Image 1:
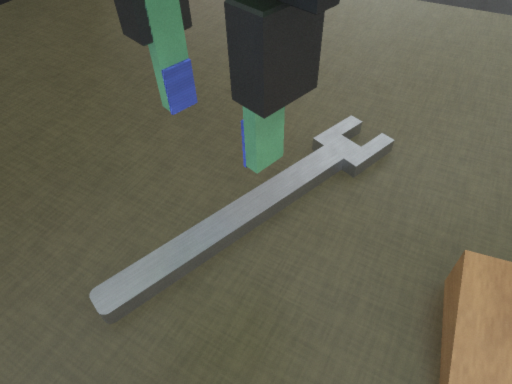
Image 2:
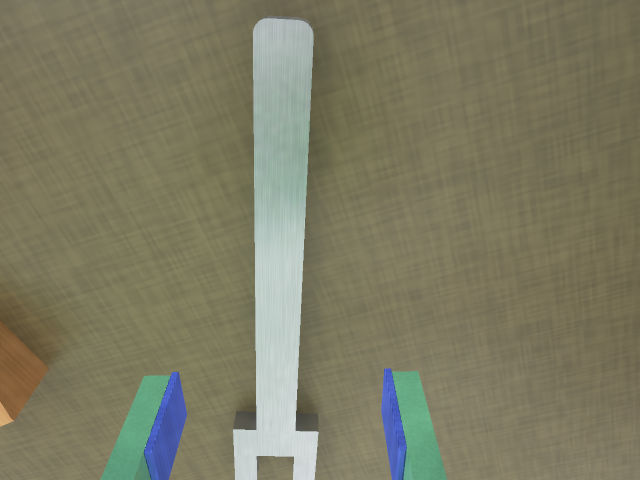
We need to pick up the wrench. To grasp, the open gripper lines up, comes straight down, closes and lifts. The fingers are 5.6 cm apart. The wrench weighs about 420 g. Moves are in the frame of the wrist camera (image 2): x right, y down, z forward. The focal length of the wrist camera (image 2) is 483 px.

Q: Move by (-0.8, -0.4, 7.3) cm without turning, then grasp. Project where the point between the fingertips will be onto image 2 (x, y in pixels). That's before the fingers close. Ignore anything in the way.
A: (278, 328)

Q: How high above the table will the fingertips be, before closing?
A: 0.7 cm

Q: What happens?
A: It's held firmly, and lifts cleanly.

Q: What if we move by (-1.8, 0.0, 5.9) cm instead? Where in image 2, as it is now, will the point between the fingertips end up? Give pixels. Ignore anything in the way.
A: (248, 345)

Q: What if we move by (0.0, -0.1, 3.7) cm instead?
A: (290, 356)
